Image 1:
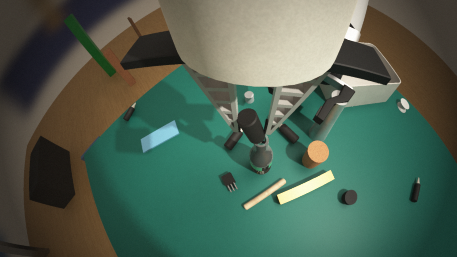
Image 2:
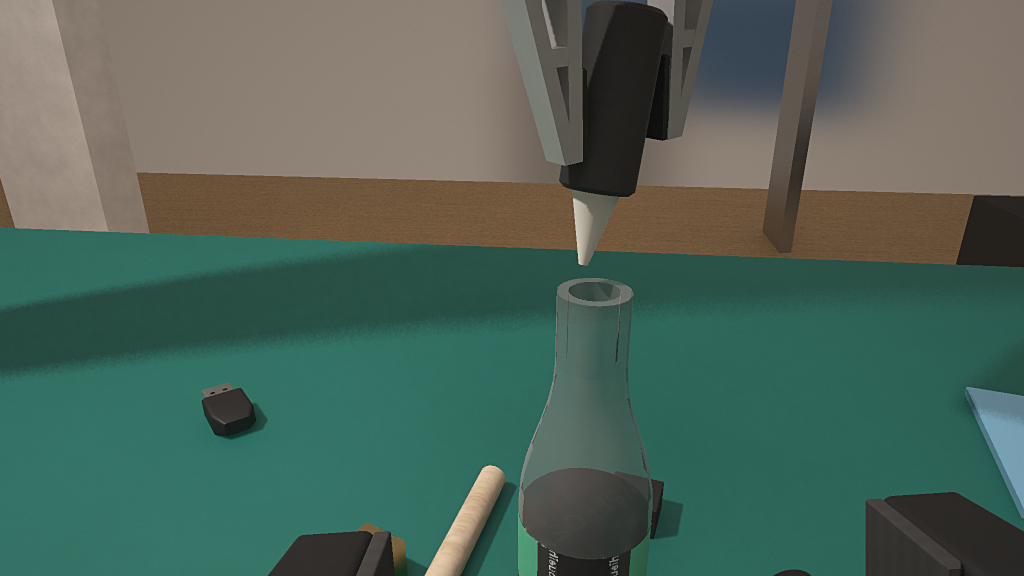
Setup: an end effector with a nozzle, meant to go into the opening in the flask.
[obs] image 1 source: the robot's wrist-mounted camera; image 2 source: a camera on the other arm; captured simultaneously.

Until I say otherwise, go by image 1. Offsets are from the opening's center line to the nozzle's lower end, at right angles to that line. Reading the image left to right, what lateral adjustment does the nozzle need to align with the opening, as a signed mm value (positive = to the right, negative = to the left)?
+0.8 mm
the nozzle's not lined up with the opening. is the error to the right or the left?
to the left
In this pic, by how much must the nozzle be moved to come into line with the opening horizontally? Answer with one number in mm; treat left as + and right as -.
-0.8 mm
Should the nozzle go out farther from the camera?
Yes
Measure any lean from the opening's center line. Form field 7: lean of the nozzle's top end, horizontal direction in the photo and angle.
Left, 11°
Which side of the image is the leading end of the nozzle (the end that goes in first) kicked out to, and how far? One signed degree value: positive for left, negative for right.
-11°
